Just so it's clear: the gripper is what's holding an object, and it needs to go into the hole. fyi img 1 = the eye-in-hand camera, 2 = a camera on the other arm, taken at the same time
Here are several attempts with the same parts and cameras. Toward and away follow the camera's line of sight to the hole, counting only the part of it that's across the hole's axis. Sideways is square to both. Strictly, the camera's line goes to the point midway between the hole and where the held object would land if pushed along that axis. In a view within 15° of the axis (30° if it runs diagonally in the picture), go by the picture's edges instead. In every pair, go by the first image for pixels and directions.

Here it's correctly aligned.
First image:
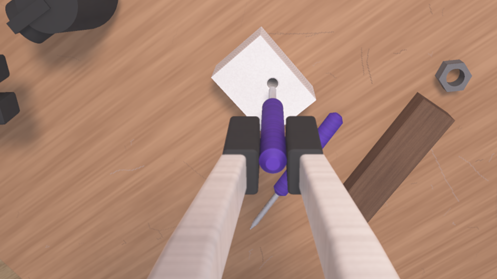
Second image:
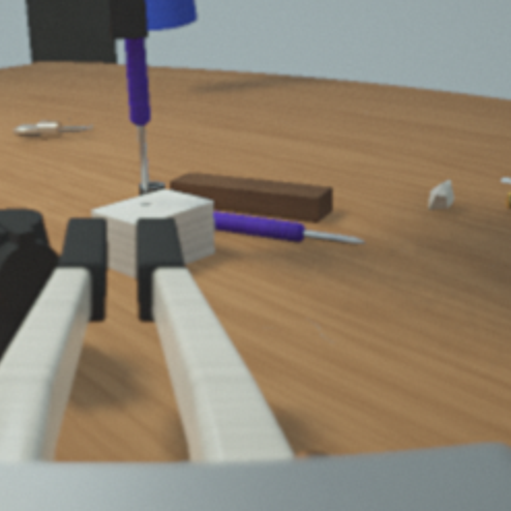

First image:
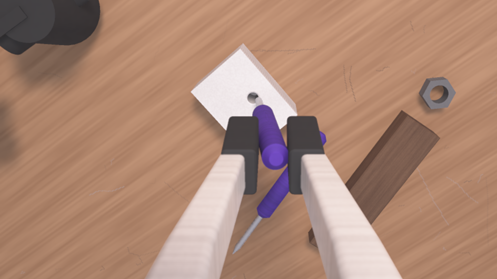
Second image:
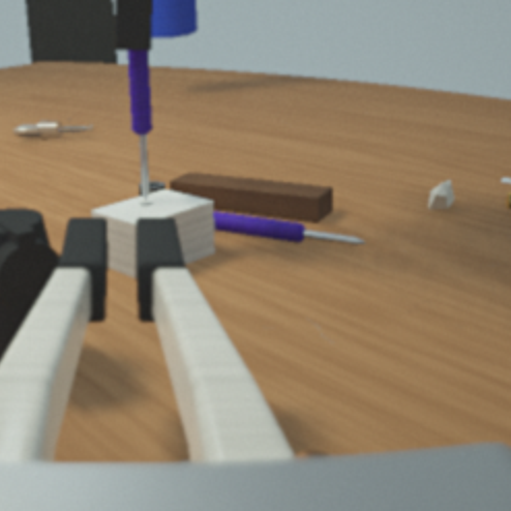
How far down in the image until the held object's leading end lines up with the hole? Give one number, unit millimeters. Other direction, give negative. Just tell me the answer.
0.1
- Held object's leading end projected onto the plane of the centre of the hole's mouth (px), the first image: [257, 98]

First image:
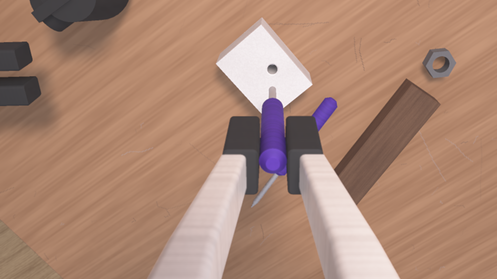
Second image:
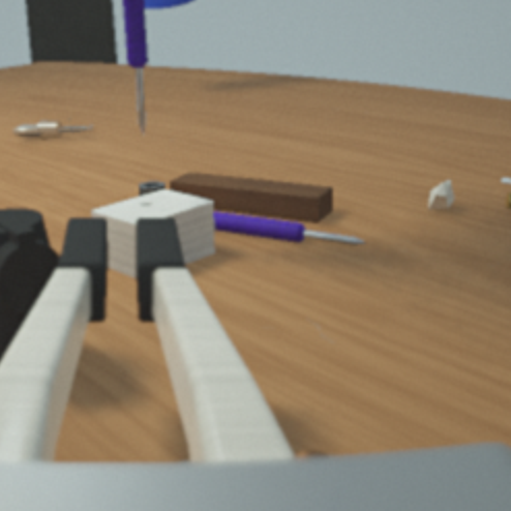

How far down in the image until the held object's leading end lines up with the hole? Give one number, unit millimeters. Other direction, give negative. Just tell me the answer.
-0.4
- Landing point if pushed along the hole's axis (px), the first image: [272, 70]

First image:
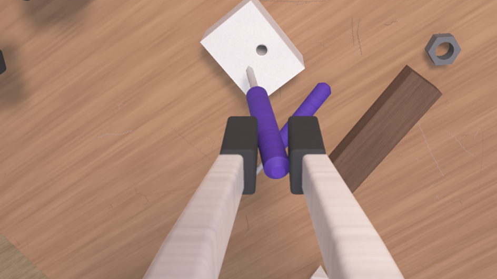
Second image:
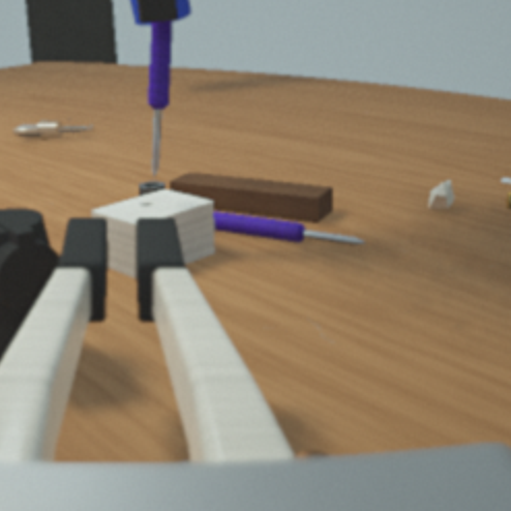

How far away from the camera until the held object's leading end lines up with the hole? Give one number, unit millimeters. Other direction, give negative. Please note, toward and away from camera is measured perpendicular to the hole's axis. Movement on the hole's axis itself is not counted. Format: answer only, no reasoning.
-4.2
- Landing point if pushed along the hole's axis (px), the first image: [249, 58]

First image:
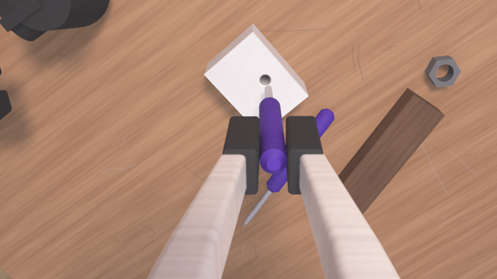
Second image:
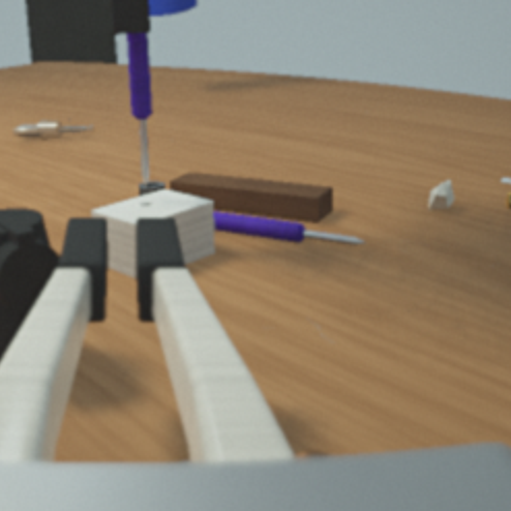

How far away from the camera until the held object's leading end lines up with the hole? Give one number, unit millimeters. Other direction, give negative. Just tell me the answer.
-0.4
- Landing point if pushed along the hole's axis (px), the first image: [267, 81]

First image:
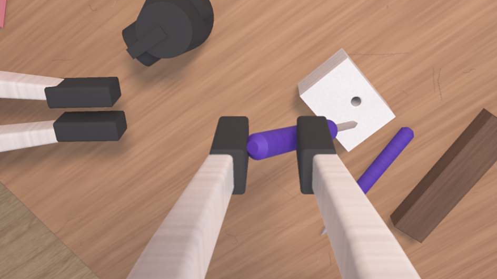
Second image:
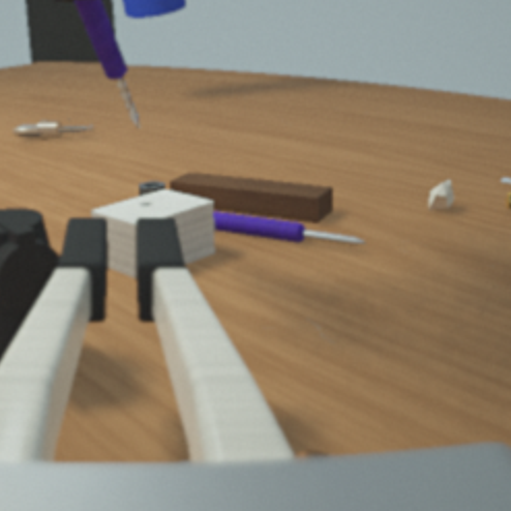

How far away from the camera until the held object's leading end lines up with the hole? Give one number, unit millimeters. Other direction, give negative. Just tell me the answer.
2.4
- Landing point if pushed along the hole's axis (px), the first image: [347, 100]
